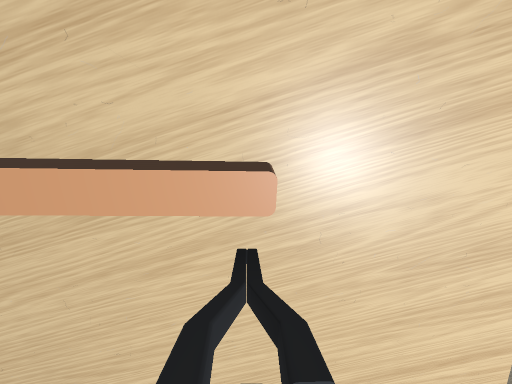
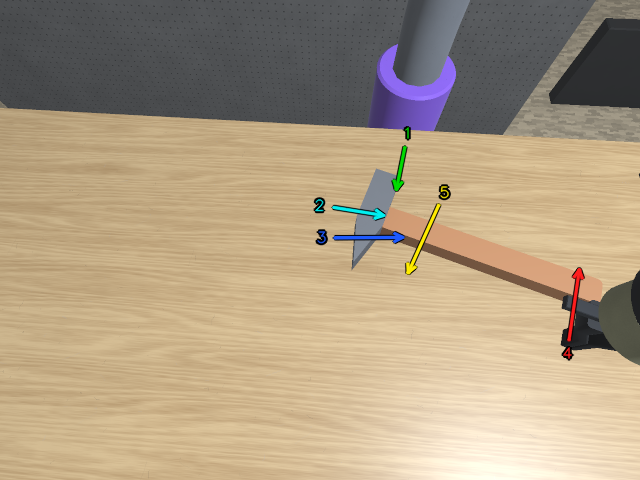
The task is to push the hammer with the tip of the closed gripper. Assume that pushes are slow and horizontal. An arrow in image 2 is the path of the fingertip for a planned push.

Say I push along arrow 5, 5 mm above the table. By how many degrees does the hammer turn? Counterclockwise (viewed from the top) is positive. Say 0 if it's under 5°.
-53
